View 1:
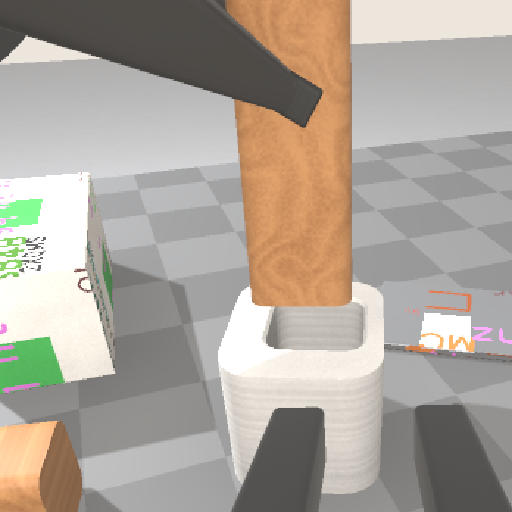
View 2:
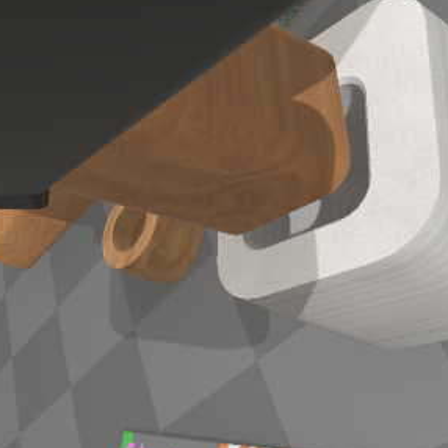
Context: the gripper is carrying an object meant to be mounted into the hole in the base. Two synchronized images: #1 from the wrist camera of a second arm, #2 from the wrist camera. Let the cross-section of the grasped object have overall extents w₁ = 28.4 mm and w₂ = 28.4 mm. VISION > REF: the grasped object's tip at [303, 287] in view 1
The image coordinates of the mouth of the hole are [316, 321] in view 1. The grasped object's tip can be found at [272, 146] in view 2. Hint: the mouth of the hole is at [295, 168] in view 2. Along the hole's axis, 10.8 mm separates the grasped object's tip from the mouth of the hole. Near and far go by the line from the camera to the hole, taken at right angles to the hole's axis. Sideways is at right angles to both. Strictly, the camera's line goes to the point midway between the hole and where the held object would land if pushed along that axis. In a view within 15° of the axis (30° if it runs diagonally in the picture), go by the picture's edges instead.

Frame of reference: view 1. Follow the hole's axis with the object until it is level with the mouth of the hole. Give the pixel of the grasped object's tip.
[305, 318]
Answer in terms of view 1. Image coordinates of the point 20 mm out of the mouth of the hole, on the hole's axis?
[314, 262]
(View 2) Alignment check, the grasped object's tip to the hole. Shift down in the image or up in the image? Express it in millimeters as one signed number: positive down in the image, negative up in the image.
1.6
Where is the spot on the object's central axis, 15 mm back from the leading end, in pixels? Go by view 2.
[214, 125]
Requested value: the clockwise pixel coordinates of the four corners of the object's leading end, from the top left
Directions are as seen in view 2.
[209, 118], [330, 36], [355, 183], [222, 243]
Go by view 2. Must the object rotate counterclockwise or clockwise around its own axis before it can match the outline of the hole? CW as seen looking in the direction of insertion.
Clockwise
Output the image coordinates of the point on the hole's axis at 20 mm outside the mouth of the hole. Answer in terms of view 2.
[221, 130]
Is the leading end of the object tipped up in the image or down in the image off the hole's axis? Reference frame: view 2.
Up
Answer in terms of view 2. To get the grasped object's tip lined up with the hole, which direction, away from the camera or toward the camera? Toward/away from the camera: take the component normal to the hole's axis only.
Away
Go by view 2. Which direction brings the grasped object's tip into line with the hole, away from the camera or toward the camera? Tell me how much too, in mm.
3.6 mm away
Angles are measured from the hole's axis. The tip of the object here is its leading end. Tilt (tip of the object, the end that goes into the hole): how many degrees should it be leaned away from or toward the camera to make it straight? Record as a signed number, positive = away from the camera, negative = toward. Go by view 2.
-6°
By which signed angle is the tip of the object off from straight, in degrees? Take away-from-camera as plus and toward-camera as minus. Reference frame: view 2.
+6°
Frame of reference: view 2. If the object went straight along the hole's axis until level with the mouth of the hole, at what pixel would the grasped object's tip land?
[311, 167]
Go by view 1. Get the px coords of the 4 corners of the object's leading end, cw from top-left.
[262, 270], [352, 271], [351, 306], [248, 306]
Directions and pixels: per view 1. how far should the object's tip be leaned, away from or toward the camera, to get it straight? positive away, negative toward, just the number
+8°
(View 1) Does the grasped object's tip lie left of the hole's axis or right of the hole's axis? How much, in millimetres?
3.4 mm left
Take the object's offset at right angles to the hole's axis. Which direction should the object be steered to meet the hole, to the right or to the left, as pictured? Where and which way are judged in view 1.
It should be steered to the right.
